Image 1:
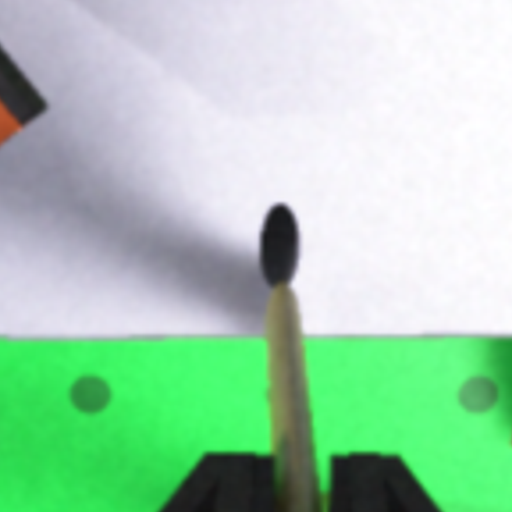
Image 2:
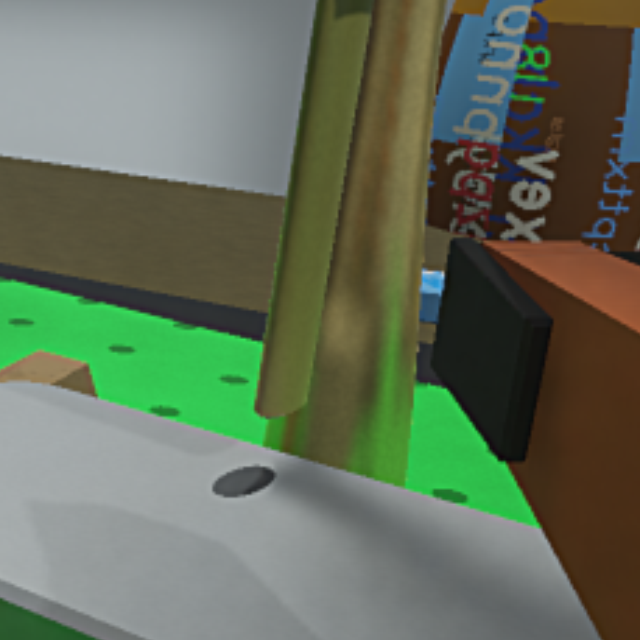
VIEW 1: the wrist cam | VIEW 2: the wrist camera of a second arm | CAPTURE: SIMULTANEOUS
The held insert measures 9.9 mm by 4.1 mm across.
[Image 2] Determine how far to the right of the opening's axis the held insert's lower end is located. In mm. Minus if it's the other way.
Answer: 3

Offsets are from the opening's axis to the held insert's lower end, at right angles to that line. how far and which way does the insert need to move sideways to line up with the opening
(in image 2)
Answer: 3 mm left

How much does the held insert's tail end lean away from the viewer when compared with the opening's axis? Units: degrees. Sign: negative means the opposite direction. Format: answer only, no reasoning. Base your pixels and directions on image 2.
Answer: -1

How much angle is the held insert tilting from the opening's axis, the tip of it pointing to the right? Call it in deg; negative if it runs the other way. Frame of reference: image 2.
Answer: -2

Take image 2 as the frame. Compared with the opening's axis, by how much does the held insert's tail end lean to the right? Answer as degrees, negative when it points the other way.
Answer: 2

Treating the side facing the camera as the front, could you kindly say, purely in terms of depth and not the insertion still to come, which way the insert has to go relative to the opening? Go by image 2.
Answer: Toward the front

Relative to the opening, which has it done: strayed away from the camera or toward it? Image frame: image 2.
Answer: away
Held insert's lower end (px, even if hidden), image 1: (283, 323)
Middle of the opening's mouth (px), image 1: (279, 247)
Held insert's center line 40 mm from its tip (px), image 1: (295, 473)
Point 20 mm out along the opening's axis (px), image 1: (290, 303)
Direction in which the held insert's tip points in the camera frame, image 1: [-0.05, -0.32, 0.95]
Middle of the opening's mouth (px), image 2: (244, 481)
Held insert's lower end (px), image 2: (279, 407)
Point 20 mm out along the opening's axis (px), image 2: (267, 294)
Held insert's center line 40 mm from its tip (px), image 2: (342, 22)
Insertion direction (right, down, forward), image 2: [-0.05, 0.95, 0.30]
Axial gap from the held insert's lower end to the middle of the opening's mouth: 6 mm
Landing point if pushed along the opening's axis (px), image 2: (272, 462)
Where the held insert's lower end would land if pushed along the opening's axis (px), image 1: (280, 305)

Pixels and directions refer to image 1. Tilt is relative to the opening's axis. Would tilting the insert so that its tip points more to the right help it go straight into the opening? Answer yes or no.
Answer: no

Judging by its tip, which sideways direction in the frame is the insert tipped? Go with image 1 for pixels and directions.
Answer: Right
